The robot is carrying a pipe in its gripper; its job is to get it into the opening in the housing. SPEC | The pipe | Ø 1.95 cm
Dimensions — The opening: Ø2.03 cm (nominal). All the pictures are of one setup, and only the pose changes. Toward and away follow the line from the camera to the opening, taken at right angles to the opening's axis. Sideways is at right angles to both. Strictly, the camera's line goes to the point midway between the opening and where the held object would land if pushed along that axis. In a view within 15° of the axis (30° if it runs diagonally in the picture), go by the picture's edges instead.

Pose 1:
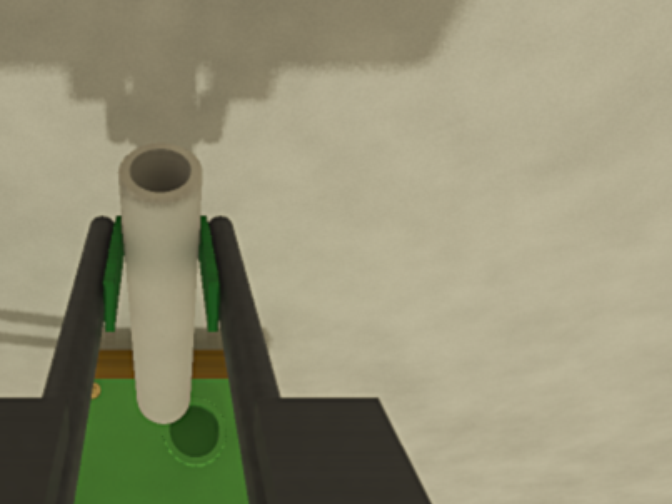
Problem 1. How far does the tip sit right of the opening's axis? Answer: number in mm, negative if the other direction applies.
-13
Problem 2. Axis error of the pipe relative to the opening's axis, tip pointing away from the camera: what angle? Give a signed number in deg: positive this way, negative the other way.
0
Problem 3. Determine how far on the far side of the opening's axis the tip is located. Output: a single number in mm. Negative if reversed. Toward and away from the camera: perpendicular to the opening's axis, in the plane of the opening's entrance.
-2
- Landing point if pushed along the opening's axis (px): (163, 430)

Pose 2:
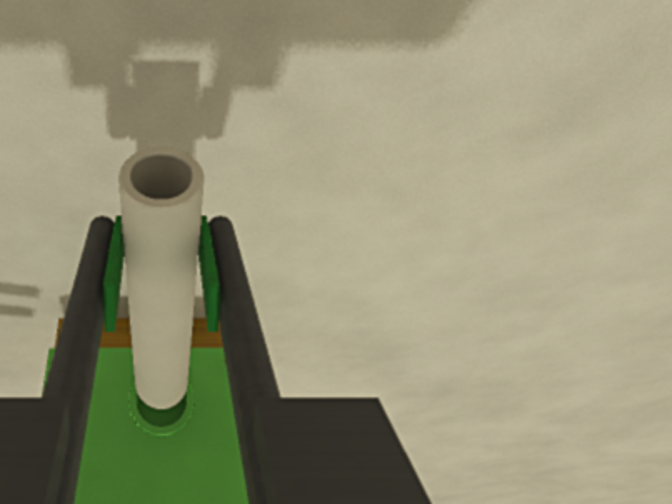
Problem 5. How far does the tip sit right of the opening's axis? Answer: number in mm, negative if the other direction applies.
0
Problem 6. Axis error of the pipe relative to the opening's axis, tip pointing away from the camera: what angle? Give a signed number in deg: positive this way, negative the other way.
0
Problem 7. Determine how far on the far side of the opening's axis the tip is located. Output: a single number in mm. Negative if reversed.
0
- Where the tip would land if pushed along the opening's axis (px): (161, 398)

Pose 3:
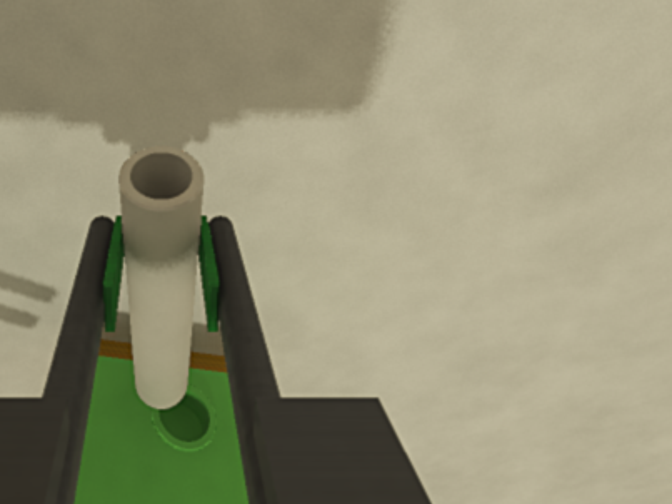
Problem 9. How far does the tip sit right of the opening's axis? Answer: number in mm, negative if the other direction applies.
-13
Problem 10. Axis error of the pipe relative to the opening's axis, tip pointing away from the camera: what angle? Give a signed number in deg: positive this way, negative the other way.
17
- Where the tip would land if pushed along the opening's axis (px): (152, 400)
